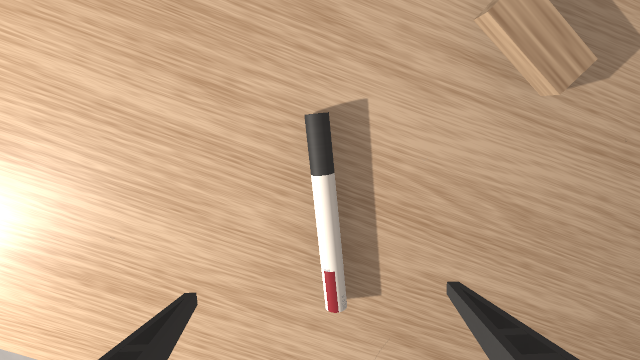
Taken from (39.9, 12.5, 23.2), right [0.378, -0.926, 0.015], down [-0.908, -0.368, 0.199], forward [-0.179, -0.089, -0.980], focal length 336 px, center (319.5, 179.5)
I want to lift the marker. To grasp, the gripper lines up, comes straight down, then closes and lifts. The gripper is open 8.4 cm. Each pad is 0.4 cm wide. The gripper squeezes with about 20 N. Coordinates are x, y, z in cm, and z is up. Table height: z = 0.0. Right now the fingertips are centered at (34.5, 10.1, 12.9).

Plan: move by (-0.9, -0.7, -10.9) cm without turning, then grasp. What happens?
The fingers miss it, and close on air.

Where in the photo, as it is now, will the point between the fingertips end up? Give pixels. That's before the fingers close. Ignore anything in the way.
(323, 221)
